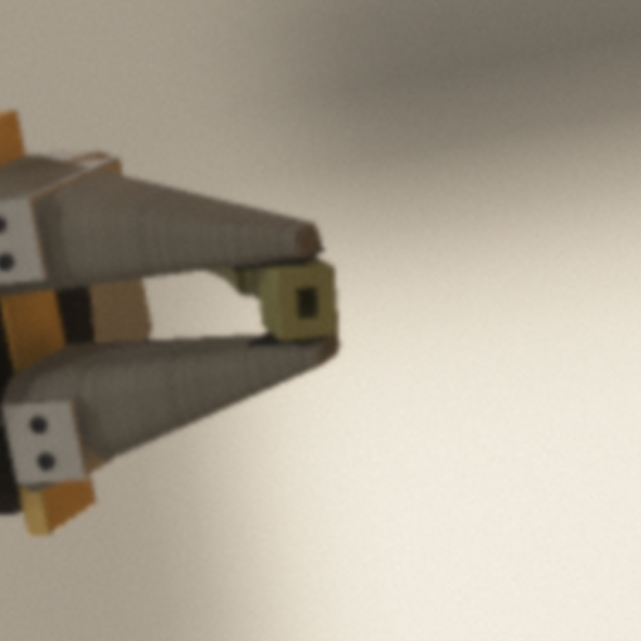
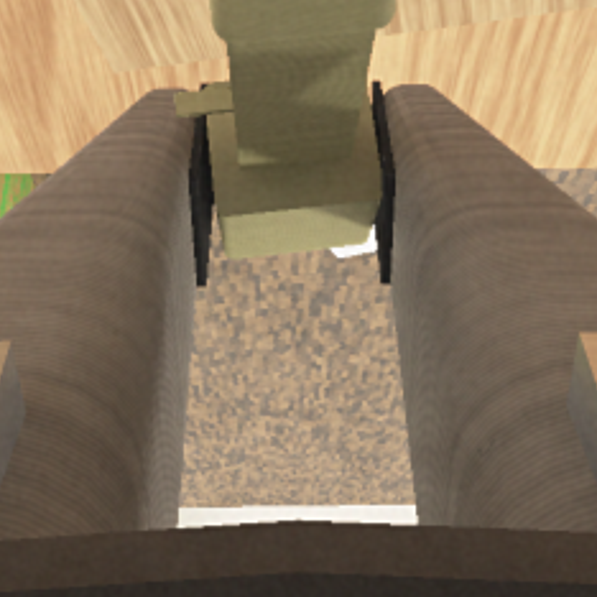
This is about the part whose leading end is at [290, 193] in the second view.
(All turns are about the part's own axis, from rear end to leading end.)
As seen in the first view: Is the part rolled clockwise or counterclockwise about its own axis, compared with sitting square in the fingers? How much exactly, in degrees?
clockwise, 6.0°
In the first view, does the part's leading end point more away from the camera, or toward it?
toward
